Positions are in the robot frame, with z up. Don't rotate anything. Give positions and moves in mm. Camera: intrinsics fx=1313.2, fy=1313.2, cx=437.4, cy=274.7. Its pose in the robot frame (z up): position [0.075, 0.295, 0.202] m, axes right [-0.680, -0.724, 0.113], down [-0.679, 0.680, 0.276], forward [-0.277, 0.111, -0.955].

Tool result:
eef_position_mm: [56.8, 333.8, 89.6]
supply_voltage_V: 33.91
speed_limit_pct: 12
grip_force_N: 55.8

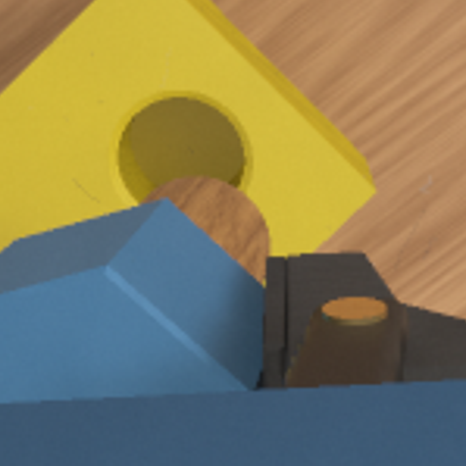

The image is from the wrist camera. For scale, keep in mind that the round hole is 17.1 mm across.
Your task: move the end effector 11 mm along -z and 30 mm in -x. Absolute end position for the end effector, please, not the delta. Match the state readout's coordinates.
[26.8, 333.8, 78.6]
